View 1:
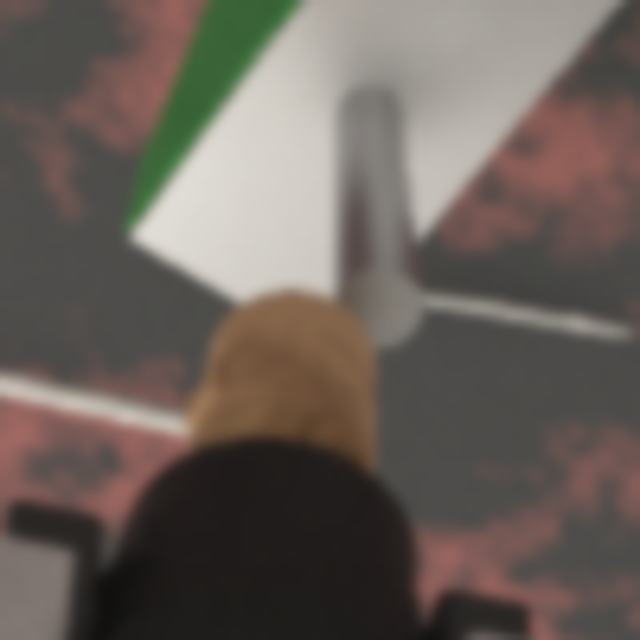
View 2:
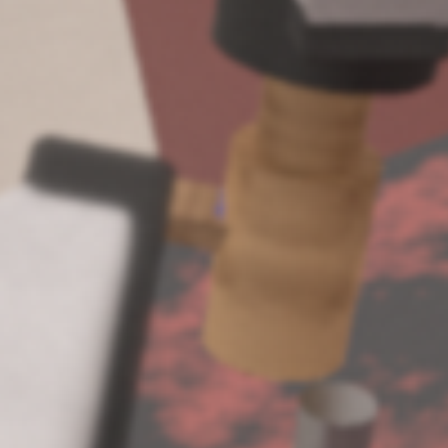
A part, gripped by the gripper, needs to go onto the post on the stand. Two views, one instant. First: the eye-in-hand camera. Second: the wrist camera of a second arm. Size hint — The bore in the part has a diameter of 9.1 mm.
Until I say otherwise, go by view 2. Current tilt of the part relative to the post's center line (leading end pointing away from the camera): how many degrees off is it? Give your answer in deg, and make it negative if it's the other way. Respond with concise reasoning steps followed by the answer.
If it were straight, the part would be seen about 59° from end-on
It's seen about 63° from end-on
Its rear end leans 63 - 59 = 4° away from the camera, so its leading end points toward the camera
Answer: -4
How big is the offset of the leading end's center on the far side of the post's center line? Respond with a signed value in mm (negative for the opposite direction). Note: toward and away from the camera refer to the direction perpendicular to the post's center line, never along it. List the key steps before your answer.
View 2: leading end at (273, 348), post at (337, 403)
View 1: leading end at (292, 361), post at (377, 308)
Let g be the gap along the axis, d the offset away from view 2's camera, and s the offset to the right in view 2
s ≈ -7.9 mm
In view 2 it looks 5.1 mm out along the axis: 0.85 g + 0.53 d + 0.01 s = 5.1
In view 1 it looks -8.4 mm across the axis (right is positive): -0.82 d + 0.57 s = -8.4
Solving: g = 3.1 mm, d = 4.8 mm
Answer: +4.8
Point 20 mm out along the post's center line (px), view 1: (381, 420)
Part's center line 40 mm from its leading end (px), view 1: (264, 597)
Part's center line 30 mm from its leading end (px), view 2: (316, 101)
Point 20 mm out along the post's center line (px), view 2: (360, 246)
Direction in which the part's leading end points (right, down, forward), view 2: [-0.22, 0.88, 0.43]
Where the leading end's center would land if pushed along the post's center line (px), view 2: (270, 372)
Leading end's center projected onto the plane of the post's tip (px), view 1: (293, 345)
